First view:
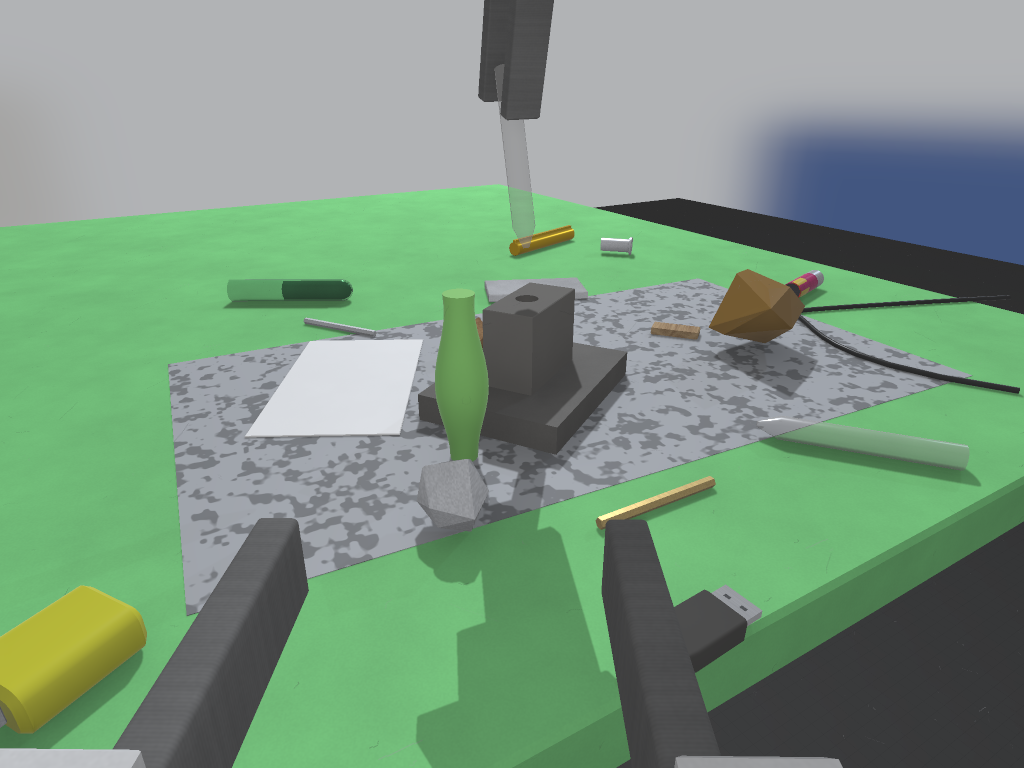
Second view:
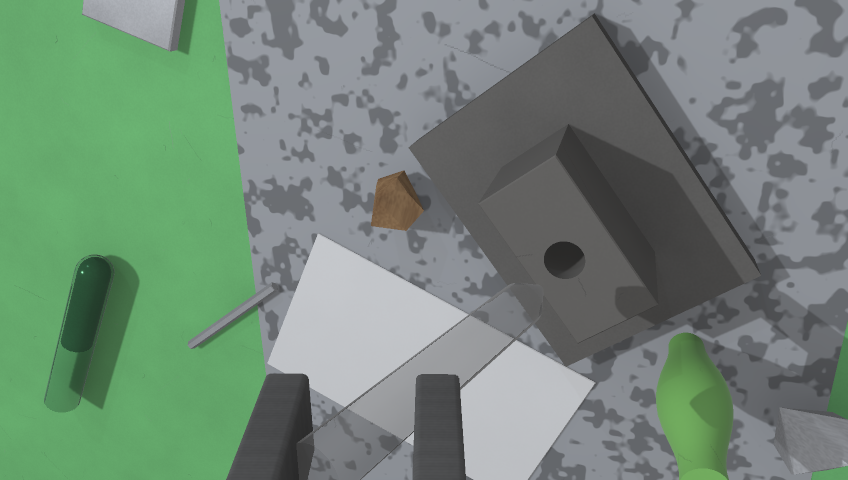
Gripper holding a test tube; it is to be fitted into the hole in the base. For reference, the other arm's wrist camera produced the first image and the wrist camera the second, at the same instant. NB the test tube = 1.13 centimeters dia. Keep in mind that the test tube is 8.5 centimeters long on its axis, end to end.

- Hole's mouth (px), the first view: (526, 298)
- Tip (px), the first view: (526, 247)
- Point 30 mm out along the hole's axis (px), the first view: (527, 239)
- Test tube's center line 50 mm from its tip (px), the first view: (514, 143)
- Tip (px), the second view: (538, 289)
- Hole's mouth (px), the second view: (564, 260)
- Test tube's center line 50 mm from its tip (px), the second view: (432, 376)
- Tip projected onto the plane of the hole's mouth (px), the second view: (549, 253)
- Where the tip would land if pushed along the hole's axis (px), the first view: (525, 295)
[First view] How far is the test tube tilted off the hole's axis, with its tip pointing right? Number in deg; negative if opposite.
+7.0
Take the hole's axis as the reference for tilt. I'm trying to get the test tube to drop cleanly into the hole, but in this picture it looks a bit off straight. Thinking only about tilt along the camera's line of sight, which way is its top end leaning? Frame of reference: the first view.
Away from the camera
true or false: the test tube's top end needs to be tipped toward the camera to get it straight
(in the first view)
true
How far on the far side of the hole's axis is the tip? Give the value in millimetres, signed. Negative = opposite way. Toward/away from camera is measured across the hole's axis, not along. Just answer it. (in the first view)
+5
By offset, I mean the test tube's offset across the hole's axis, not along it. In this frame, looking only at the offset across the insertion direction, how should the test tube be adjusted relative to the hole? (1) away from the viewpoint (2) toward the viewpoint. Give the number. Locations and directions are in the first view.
2
